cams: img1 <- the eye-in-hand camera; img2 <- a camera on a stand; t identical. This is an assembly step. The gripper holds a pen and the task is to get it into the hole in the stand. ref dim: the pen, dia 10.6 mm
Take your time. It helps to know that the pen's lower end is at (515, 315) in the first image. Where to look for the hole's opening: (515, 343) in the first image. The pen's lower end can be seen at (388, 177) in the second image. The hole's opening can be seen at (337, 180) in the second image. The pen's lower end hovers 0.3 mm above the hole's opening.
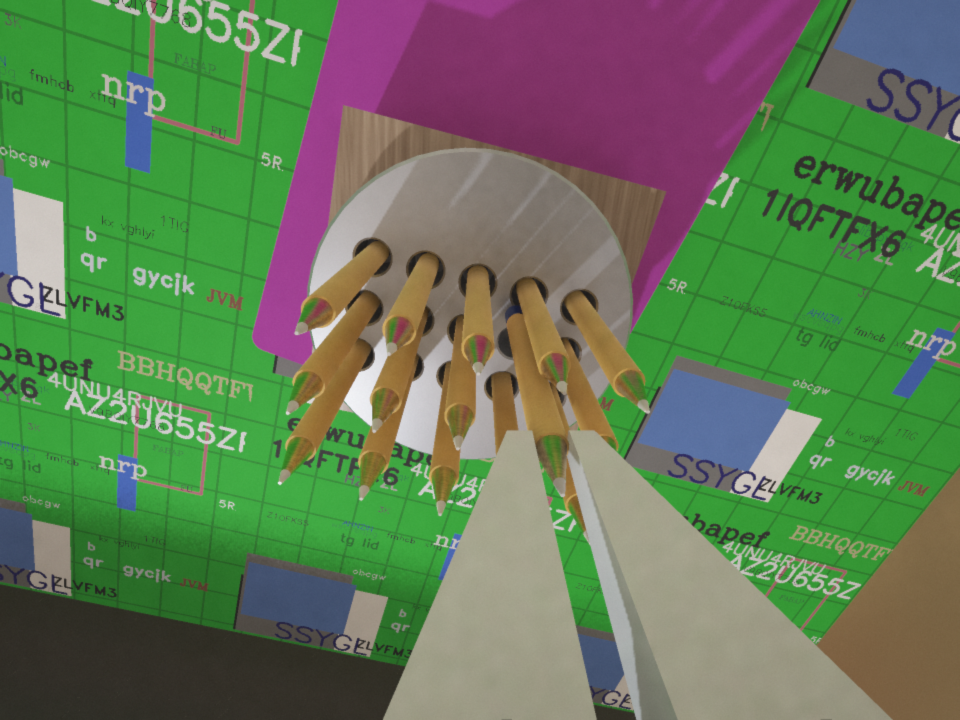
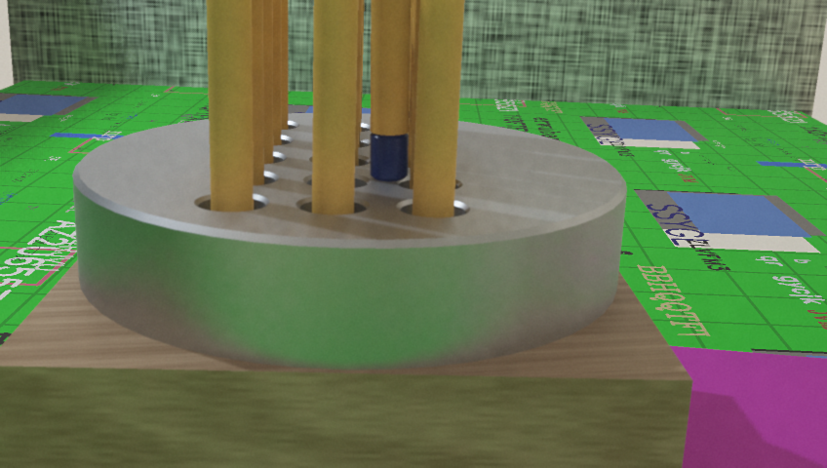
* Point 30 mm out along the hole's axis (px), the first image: (519, 367)
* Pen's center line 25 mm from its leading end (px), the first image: (520, 333)
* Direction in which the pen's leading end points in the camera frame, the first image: [-0.01, -0.40, 0.92]
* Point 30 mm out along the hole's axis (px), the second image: (338, 71)
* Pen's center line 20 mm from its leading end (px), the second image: (389, 106)
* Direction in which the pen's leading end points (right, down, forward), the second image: [-0.02, 0.95, 0.31]
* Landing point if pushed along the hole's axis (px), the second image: (388, 178)
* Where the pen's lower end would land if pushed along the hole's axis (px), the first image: (515, 314)
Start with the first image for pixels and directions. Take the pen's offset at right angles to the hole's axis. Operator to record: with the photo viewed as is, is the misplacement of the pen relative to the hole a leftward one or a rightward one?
Rightward
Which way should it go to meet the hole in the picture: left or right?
Left
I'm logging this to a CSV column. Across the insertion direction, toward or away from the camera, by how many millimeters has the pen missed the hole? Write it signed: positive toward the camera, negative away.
14.4
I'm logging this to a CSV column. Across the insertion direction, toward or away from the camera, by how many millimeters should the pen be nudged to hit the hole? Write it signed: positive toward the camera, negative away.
-14.4
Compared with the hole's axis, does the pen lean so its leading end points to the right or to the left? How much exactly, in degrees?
1° left
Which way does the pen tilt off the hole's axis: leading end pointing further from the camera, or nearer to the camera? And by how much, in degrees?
1° nearer
